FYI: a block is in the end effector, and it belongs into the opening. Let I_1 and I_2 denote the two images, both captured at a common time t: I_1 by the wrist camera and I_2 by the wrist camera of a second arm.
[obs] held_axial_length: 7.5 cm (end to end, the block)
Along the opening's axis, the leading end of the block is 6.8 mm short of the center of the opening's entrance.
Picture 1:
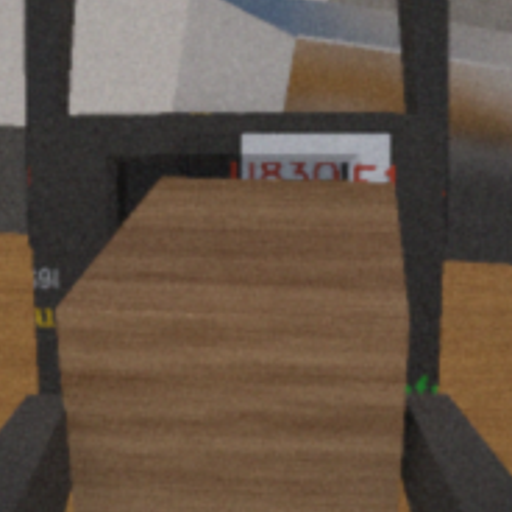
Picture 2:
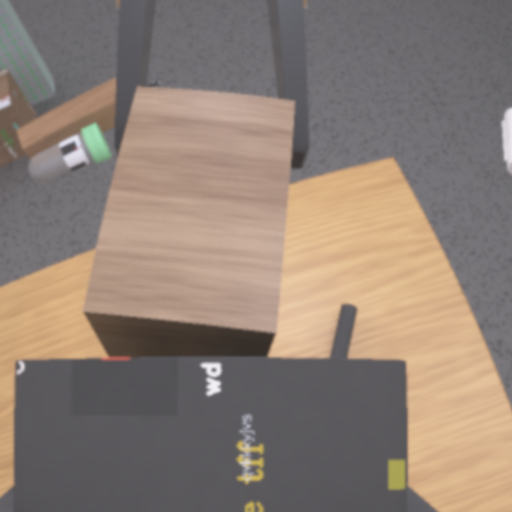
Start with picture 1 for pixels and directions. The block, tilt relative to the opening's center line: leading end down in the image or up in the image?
Up
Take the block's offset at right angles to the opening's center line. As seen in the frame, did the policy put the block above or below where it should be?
Below
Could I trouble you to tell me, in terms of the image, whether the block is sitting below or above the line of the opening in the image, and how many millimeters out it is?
Below, 1 mm
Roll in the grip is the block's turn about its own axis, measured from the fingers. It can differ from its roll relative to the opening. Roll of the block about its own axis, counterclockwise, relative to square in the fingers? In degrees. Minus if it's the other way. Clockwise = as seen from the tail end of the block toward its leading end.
0.5
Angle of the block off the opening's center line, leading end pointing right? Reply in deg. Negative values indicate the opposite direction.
6.9
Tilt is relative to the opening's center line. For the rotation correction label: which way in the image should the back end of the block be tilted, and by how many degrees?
Right, 6.9°
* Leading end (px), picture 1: (276,290)
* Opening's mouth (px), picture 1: (233,280)
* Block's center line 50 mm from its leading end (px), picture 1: (250,396)
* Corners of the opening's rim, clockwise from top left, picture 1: (115,164), (350,163), (347,391), (121,392)
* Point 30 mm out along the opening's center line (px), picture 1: (233,309)
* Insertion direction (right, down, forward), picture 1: [0.01, -0.16, 0.99]
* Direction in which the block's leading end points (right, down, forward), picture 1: [0.13, -0.31, 0.94]
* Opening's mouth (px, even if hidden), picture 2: (214,375)
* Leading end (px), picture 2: (182,351)
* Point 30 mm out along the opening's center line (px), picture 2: (214,269)
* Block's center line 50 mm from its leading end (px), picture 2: (204,199)
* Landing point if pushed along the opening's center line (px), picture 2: (181,375)
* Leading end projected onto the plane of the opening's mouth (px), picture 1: (275,284)
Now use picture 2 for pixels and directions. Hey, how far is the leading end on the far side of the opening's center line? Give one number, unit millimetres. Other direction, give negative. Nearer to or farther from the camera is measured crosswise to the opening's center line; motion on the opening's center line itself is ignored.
1
